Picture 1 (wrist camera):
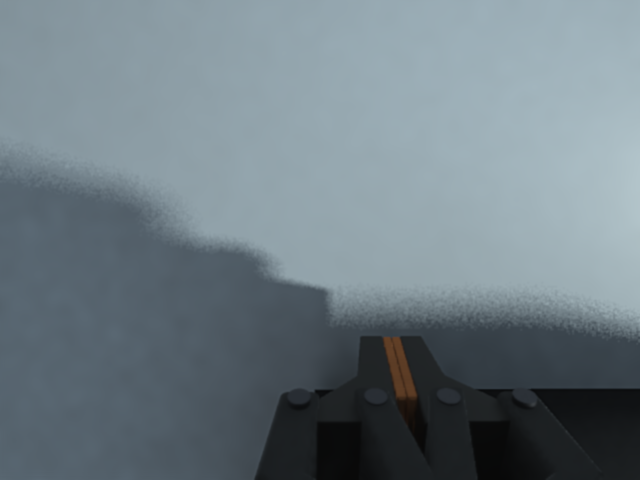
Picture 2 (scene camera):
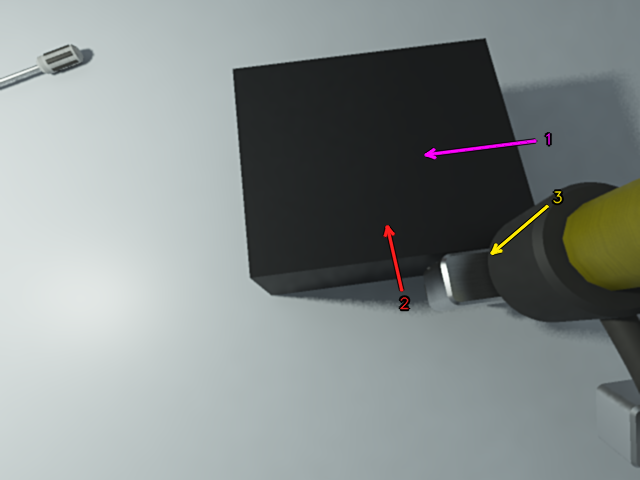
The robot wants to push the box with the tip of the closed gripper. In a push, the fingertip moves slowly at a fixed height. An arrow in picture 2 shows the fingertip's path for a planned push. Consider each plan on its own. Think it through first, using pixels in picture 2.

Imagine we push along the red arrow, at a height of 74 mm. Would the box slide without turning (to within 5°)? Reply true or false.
Center of mass: [369, 177]
Path: [401, 290] to [387, 227]
The line of the push goes through the center of mass.
That leaves almost no lever to turn it.
Answer: true

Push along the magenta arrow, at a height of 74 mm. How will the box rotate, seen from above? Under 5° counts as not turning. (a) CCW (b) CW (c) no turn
Center of mass: [369, 177]
Path: [535, 141] to [426, 154]
Looking along the push, its line passes 2 mm right of the center of mass.
That leaves almost no lever to turn it.
Answer: c
